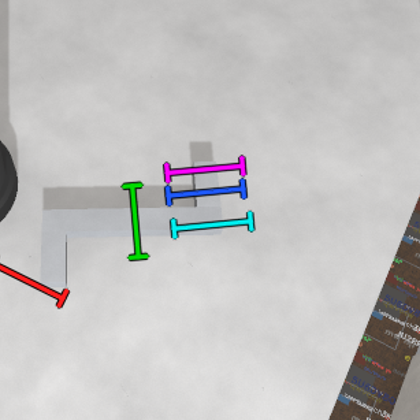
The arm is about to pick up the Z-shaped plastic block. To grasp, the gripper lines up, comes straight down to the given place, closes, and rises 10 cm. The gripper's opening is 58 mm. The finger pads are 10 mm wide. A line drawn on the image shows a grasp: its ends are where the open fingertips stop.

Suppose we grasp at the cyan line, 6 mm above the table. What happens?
A finger hits the Z-shaped plastic block on the way in.
